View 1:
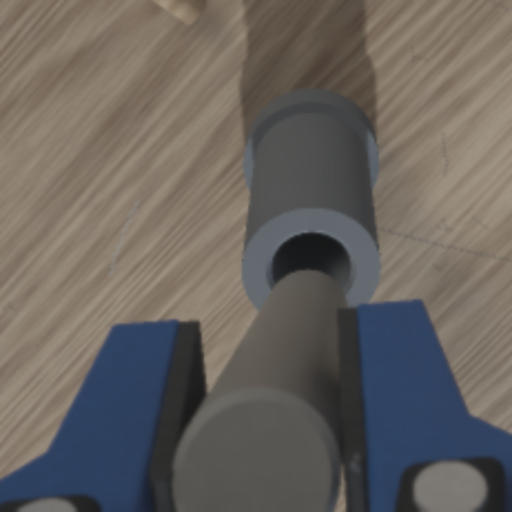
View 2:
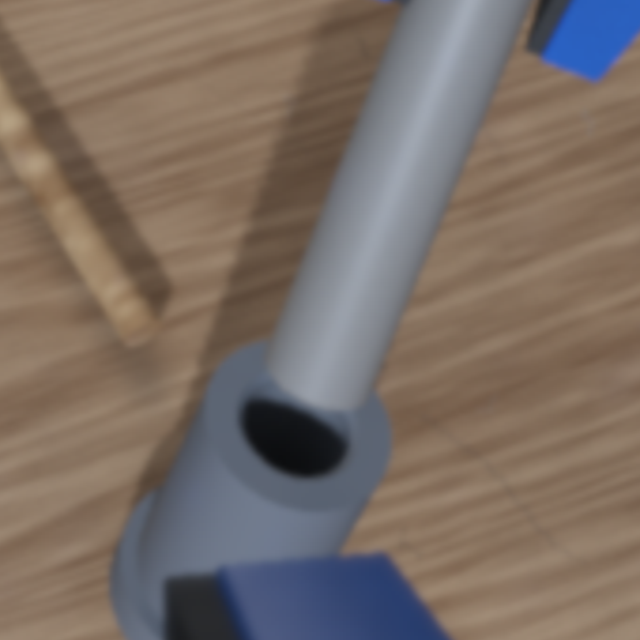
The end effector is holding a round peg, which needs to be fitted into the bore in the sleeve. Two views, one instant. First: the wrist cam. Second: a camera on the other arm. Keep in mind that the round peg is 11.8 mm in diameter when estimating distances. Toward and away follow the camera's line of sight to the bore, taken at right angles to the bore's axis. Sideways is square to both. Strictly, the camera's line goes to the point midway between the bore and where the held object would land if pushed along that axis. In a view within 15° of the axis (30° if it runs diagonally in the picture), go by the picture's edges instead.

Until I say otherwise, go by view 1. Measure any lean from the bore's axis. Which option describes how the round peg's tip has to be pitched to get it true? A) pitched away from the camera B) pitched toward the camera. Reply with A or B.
B
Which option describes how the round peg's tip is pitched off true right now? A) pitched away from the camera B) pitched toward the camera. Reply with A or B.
A
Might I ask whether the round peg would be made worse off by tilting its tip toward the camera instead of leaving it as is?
No
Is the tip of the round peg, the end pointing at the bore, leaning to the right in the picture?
Yes
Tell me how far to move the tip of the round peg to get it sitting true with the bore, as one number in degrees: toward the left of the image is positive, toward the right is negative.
2°
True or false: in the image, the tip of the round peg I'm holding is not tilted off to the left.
True
